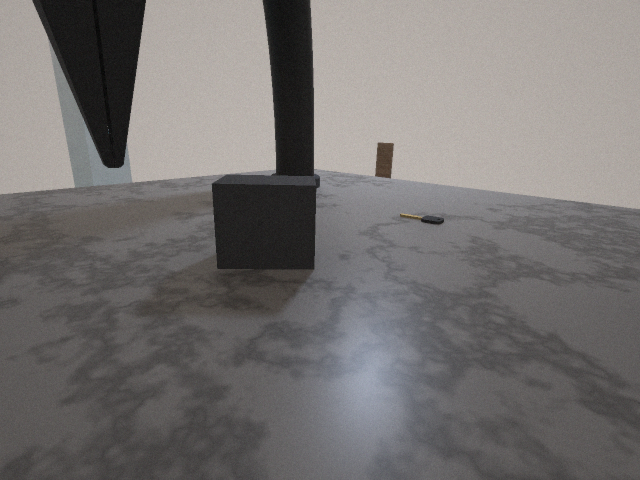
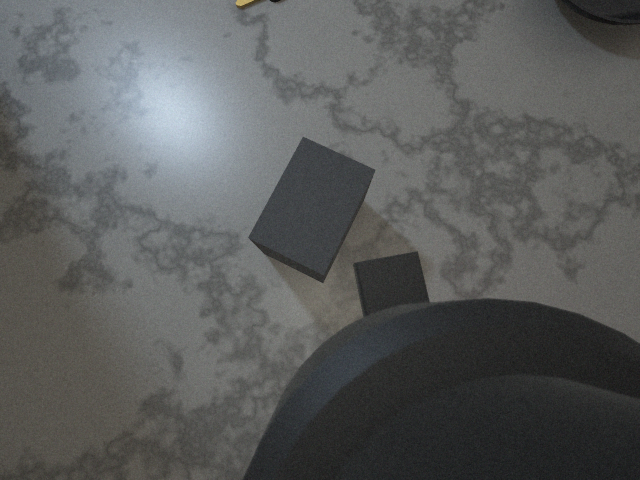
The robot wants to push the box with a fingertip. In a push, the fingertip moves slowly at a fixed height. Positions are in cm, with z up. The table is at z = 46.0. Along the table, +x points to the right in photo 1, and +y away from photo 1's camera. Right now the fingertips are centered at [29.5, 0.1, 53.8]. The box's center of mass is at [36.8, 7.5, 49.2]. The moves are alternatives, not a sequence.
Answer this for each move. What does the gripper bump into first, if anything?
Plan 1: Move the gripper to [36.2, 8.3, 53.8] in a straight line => Nothing
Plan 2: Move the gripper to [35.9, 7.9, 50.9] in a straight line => The box
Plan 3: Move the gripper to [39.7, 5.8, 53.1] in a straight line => Nothing
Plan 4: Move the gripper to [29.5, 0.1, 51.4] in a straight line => Nothing
